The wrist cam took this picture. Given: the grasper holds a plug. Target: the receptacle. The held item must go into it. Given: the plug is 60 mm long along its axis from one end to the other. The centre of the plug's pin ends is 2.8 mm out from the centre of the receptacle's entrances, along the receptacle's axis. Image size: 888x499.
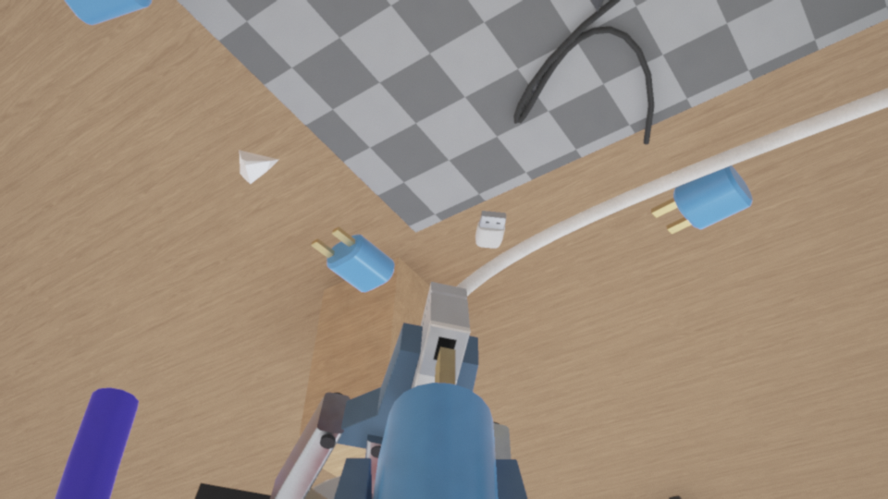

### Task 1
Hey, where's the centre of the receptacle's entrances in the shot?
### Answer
(435, 385)
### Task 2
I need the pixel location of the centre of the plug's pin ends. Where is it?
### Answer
(436, 390)
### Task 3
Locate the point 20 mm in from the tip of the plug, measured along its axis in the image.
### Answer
(434, 441)
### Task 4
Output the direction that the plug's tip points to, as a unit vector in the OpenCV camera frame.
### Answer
[0.02, -0.45, 0.89]
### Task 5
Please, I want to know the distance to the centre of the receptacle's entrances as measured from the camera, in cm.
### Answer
20.7 cm
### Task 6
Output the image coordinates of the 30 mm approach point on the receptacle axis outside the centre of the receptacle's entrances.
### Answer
(435, 454)
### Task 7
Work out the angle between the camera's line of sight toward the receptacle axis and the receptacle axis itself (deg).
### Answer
32
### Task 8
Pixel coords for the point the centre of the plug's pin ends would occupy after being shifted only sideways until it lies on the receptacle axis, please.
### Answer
(435, 390)
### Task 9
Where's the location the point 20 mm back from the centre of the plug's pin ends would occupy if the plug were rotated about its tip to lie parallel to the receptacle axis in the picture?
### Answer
(436, 435)
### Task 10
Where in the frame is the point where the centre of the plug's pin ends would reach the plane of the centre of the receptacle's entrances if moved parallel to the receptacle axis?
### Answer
(436, 385)
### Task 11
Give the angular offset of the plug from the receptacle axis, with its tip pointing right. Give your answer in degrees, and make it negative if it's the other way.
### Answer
+1
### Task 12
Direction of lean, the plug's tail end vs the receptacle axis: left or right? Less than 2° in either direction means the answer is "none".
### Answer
none
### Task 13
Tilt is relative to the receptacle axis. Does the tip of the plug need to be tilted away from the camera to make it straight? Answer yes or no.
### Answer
yes
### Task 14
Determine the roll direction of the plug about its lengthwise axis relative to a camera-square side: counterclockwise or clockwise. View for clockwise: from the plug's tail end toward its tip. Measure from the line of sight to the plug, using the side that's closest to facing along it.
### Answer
Clockwise
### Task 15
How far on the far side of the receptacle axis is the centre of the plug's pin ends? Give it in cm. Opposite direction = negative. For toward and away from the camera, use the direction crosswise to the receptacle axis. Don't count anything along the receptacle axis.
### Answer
0.00
